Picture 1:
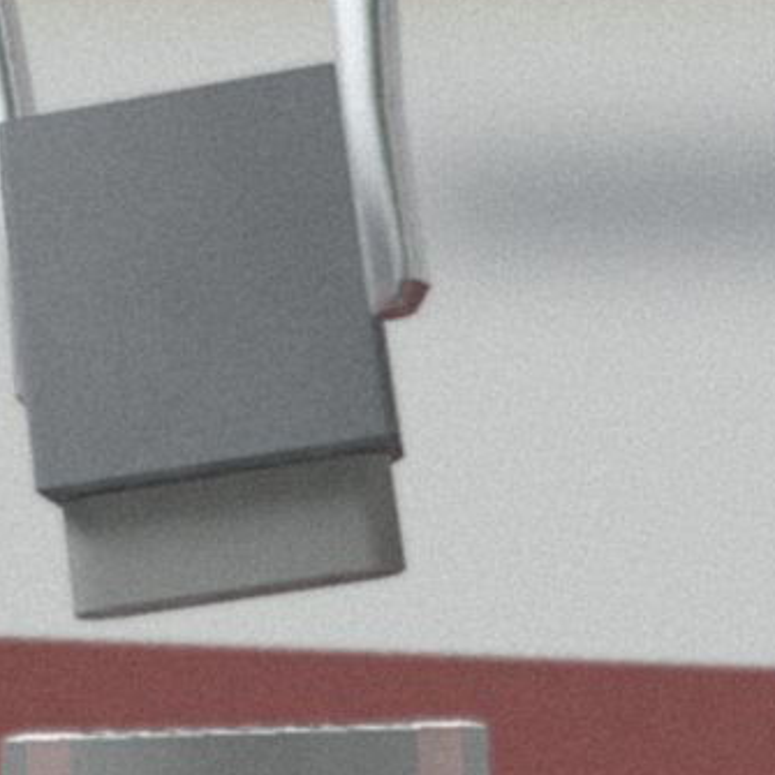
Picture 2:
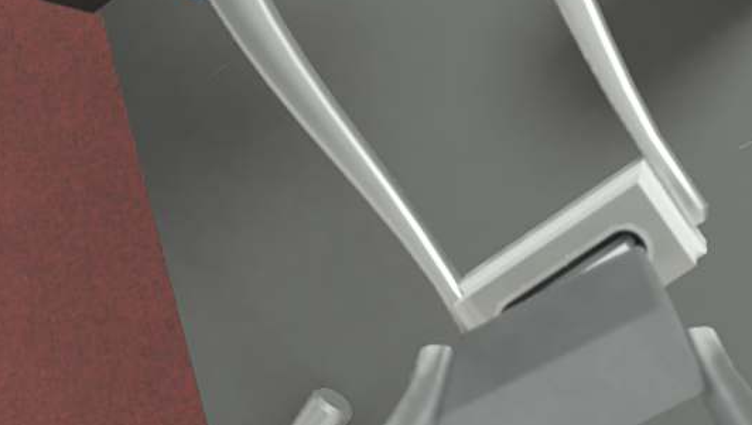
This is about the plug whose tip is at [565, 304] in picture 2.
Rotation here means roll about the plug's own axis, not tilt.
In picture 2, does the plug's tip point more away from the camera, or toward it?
Away

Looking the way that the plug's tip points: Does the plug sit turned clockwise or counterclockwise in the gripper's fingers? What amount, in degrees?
24° counterclockwise

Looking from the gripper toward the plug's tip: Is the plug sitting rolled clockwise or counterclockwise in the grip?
Counterclockwise

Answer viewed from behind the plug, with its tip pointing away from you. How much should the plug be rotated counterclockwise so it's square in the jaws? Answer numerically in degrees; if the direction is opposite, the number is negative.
-24
